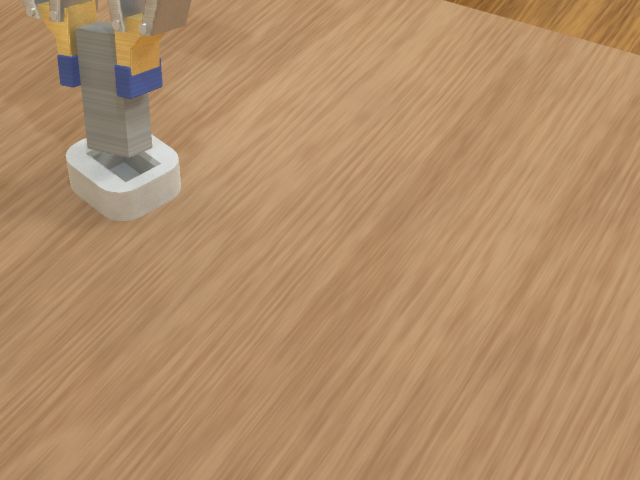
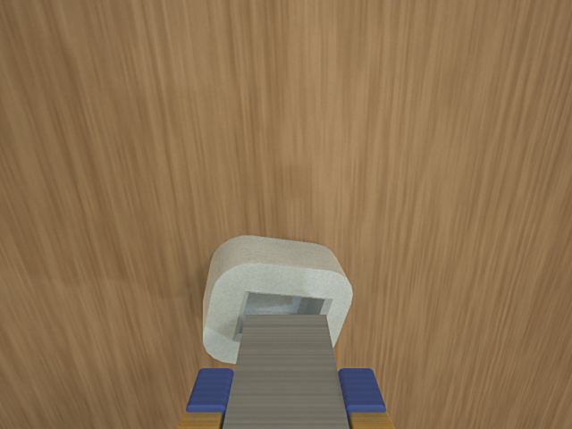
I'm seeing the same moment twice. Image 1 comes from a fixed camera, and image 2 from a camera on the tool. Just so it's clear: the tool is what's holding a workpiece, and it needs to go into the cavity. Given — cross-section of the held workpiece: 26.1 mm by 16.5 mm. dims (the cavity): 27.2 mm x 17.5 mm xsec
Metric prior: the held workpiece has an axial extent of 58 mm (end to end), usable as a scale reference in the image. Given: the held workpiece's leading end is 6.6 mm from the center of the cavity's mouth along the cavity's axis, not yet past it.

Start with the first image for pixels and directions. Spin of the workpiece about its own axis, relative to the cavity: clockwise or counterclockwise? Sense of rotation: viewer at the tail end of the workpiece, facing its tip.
counterclockwise

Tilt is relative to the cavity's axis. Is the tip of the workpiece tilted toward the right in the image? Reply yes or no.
no

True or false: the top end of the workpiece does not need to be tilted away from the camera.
True

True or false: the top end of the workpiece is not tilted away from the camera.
False

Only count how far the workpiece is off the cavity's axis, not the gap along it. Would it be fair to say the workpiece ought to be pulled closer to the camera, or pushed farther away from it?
pushed

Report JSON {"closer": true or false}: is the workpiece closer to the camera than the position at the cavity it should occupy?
{"closer": true}

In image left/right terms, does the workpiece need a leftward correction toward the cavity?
No

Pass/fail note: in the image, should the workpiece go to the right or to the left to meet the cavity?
To the right

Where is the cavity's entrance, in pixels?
(123, 158)

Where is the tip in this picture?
(120, 148)

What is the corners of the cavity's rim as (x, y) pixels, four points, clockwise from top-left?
(91, 153), (121, 138), (155, 163), (125, 179)

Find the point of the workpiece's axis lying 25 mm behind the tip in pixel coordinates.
(115, 97)

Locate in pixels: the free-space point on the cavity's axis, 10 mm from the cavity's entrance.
(121, 141)

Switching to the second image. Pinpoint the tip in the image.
(286, 336)

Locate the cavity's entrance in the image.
(282, 320)

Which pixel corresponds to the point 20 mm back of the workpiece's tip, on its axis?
(286, 373)

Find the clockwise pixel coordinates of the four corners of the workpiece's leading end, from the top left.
(247, 315), (324, 315), (323, 357), (248, 357)

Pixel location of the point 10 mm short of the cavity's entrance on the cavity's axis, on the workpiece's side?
(288, 341)

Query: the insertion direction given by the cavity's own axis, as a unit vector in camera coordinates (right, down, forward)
[-0.18, -0.45, 0.87]

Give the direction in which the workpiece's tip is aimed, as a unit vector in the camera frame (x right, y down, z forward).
[0.00, -0.23, 0.97]

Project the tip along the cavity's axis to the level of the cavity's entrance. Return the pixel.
(282, 322)

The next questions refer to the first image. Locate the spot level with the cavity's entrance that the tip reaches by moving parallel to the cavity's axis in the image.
(121, 159)
